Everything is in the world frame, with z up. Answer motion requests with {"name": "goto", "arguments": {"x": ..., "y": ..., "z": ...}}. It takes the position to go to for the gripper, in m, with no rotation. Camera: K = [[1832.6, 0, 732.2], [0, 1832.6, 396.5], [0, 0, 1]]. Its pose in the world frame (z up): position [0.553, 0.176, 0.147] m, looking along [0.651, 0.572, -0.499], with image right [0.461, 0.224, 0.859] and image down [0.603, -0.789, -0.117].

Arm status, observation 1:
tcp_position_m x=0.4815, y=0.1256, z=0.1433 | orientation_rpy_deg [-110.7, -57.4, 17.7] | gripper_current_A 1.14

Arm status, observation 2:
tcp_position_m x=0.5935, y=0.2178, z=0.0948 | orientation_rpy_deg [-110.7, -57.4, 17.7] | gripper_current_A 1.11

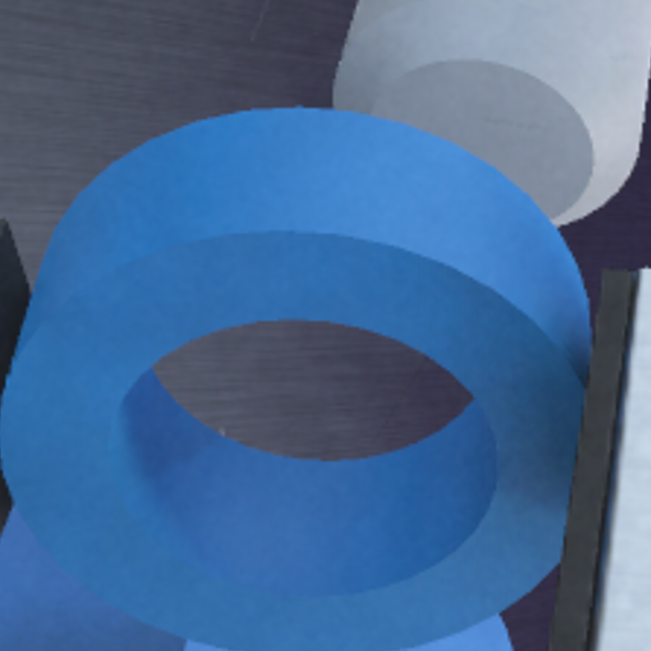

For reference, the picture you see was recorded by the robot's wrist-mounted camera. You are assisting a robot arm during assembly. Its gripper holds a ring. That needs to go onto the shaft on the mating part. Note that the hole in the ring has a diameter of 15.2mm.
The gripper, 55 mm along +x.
{"name": "goto", "arguments": {"x": 0.6485, "y": 0.2178, "z": 0.0948}}

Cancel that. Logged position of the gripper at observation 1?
x=0.4815, y=0.1256, z=0.1433
